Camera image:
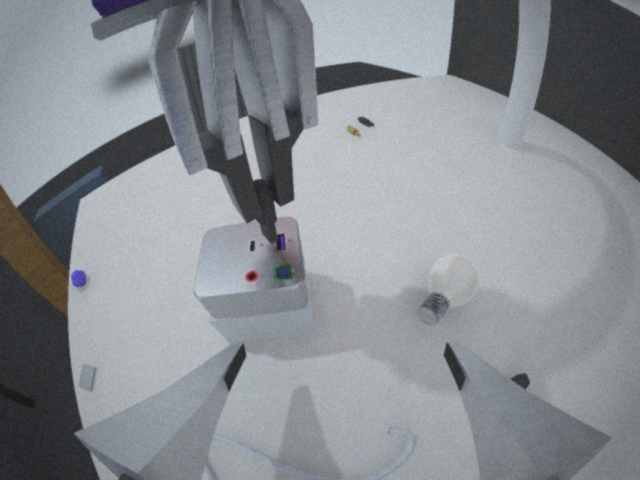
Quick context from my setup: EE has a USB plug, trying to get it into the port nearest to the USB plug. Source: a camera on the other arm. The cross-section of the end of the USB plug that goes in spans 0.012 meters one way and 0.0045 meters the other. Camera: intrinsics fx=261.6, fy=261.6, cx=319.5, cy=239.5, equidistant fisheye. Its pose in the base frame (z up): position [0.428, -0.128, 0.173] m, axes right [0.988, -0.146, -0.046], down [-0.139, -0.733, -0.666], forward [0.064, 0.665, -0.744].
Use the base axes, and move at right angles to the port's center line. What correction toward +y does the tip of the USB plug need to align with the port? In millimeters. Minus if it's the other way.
1.6

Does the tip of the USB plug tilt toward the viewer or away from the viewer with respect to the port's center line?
Toward

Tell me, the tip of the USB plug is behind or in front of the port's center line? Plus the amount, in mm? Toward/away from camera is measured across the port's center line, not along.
0.8 mm in front

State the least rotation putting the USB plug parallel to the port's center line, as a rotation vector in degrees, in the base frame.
[9, -1, 0]

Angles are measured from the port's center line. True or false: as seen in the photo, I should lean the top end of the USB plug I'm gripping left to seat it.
True

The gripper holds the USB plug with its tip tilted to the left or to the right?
The tip is tilted to the left.

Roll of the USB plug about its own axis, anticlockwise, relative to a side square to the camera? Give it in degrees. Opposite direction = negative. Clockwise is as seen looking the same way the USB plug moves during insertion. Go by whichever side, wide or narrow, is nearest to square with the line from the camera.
19

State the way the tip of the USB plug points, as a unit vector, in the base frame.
[-0.01, -0.16, -0.99]

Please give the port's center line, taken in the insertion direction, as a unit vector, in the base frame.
[0.00, 0.00, -1.00]

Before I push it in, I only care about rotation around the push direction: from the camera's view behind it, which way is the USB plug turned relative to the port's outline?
Counterclockwise

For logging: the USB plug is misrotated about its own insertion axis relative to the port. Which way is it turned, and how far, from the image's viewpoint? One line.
counterclockwise 28 degrees
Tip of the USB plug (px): [269, 237]
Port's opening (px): [280, 241]
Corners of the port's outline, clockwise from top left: [275, 234], [284, 233], [285, 249], [276, 251]
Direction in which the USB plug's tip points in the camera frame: [0.06, 0.78, 0.63]
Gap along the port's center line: 6.5 mm
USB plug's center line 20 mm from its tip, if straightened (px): [262, 210]
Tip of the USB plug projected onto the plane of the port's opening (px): [272, 245]
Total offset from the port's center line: 5.2 mm
